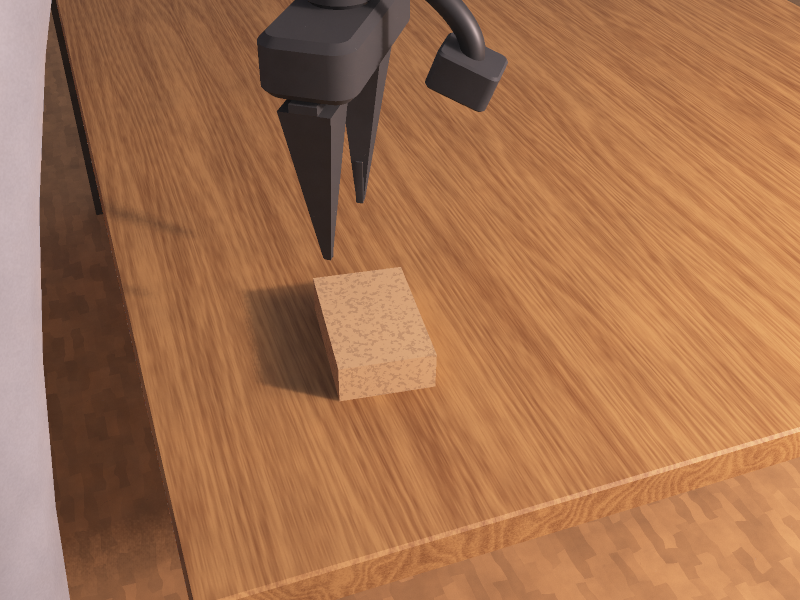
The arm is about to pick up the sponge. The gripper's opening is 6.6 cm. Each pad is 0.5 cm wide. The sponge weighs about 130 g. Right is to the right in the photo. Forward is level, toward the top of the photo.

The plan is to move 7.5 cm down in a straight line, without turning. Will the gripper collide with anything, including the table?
Yes
